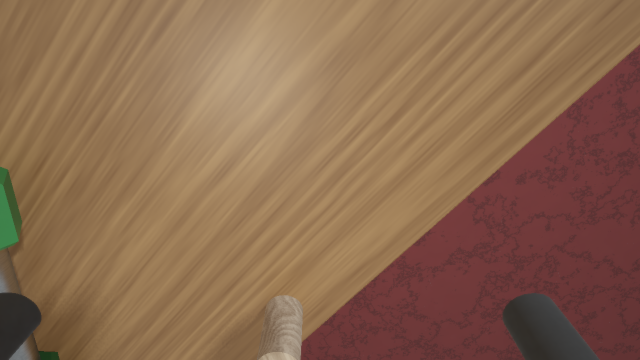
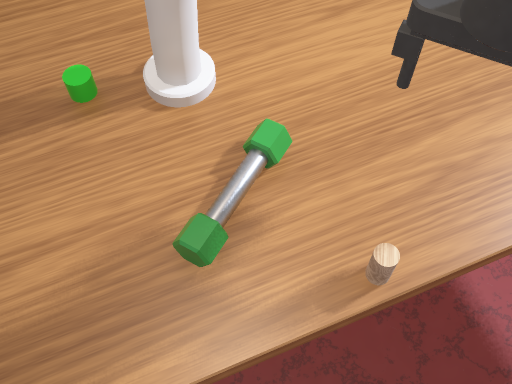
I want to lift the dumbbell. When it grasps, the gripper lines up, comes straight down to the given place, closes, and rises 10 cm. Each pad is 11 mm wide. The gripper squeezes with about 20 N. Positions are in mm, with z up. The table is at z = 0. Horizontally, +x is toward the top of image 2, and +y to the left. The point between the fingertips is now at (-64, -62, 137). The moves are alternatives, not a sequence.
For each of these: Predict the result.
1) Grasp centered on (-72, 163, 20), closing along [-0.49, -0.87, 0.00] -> It's held firmly, and lifts cleanly.
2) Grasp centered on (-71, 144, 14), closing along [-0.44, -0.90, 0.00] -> It's held firmly, and lifts cleanly.
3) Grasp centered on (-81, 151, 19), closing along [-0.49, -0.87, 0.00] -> It's held firmly, and lifts cleanly.
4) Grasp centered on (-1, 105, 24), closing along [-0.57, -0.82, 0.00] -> It slips out of the fingers as they lift.
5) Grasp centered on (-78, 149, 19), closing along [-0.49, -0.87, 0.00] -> It's held firmly, and lifts cleanly.
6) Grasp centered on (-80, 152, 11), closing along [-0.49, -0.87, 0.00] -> It's held firmly, and lifts cleanly.
